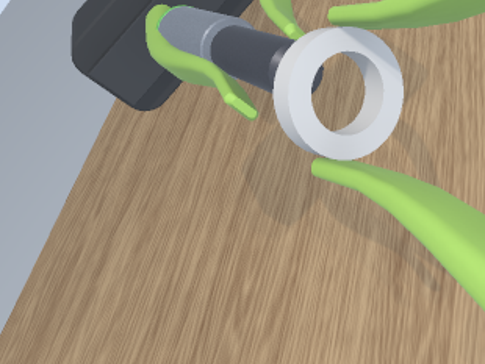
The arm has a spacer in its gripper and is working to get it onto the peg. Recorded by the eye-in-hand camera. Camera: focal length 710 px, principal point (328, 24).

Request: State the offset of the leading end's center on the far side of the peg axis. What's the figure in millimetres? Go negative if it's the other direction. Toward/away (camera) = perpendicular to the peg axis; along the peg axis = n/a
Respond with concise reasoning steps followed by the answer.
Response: Leading end at (330, 91), peg at (300, 72)
Gap along the axis ≈ 30.7 mm
Pushed straight on, it lands at (271, 69)
Its miss has a component of 28.1 px closer to the camera
Scale that way ≈ 3.76 px/mm
Offset = 28.1 / 3.76 = 7.5 mm
=> -7.5
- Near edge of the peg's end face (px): (281, 65)
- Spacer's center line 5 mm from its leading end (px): (343, 92)
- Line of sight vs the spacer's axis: 29°
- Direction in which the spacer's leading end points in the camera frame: [-0.48, 0.03, 0.88]
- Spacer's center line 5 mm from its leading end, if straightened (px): (342, 95)
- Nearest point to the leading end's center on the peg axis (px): (363, 94)
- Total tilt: 7°
